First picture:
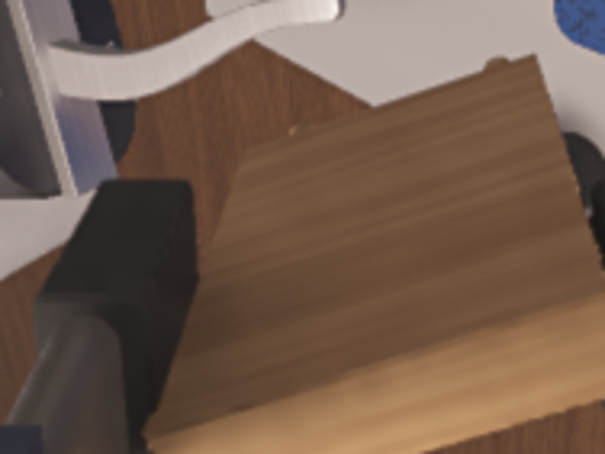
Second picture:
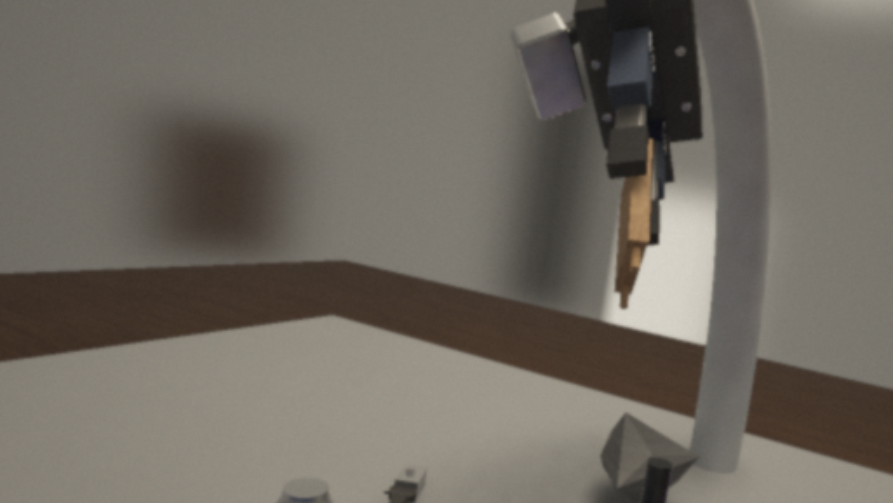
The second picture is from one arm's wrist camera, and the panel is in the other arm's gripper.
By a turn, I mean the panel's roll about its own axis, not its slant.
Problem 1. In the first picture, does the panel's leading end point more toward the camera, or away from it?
away
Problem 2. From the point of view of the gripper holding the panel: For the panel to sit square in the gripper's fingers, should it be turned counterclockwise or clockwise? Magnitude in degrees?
clockwise, 20 degrees
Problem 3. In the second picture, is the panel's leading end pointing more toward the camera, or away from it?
toward
